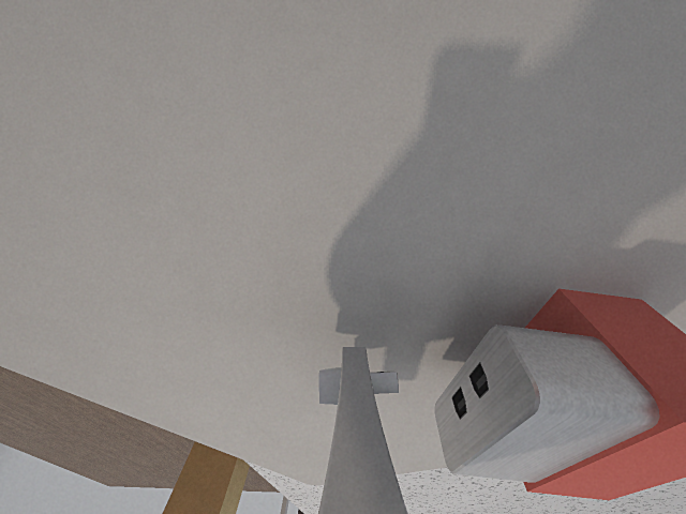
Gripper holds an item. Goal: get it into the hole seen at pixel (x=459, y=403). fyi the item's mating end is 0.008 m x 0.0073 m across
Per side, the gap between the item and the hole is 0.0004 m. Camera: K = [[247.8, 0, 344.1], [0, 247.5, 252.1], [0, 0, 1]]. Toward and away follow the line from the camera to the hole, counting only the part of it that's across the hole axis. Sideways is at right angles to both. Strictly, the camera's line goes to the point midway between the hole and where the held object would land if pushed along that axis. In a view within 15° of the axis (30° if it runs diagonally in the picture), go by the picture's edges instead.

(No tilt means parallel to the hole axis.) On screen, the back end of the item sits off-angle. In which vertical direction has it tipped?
Down

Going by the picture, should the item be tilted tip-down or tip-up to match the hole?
tip-down

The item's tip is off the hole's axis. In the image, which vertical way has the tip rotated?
Up

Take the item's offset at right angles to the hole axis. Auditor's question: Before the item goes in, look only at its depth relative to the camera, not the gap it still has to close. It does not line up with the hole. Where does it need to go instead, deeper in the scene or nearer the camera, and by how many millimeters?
Nearer the camera, 4.1 mm

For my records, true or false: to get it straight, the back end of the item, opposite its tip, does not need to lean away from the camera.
True

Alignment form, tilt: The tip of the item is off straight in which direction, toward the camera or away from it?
The tip is off straight by 8° toward the camera.

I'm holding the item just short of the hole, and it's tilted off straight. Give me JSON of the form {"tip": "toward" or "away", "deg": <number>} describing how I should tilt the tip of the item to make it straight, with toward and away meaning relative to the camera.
{"tip": "away", "deg": 8}

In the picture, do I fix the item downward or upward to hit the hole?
Fix it downward in the picture.
